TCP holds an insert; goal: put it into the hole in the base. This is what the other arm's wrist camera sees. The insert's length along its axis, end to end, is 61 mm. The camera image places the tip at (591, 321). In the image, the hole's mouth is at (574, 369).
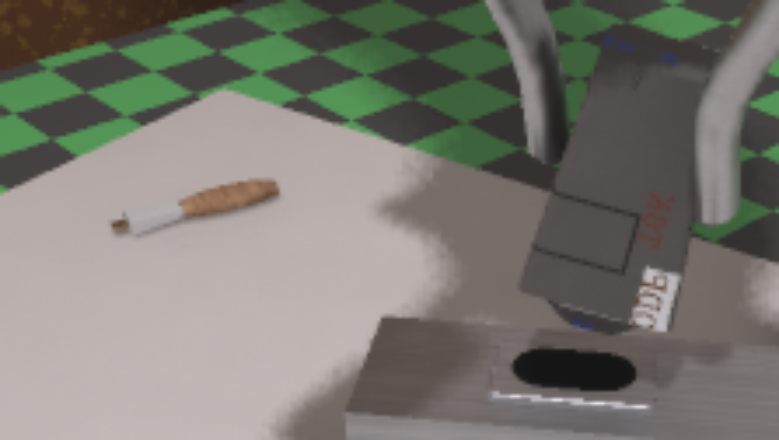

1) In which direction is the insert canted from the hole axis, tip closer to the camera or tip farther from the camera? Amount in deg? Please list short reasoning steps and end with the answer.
If it were straight, the insert would be seen about 57° from end-on
It's seen about 57° from end-on
Its top leans 57 - 57 = 0°
=> 0°

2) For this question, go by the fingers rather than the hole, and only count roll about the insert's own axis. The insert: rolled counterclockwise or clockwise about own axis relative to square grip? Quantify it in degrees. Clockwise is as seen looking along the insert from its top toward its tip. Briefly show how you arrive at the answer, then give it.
Across its tip, its midline runs from (562, 312) to (621, 329)
Square in the fingers, that would run from (568, 305) to (615, 336)
So it's rolled about 30° counterclockwise
=> 30° counterclockwise

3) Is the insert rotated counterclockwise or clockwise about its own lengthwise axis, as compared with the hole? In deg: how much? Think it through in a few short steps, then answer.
Across its tip, its midline runs from (562, 312) to (621, 329)
Matched to the hole, that would run from (561, 314) to (621, 328)
So it's rolled about 4° clockwise
=> 4° clockwise

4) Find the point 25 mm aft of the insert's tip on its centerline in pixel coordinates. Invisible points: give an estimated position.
(619, 219)

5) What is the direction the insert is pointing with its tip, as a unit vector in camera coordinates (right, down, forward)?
[-0.18, 0.76, 0.62]

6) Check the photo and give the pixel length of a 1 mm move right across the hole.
4.6

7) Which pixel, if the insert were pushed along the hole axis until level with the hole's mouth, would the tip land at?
(589, 370)

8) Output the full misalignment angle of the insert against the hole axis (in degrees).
10
